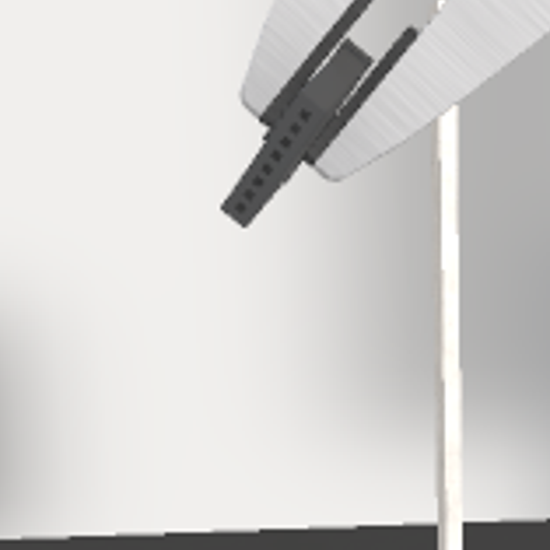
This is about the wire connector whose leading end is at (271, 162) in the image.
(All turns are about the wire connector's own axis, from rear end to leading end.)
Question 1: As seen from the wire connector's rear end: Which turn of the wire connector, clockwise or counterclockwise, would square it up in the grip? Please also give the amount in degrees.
Counterclockwise, 3°
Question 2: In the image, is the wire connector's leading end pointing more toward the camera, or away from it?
Toward
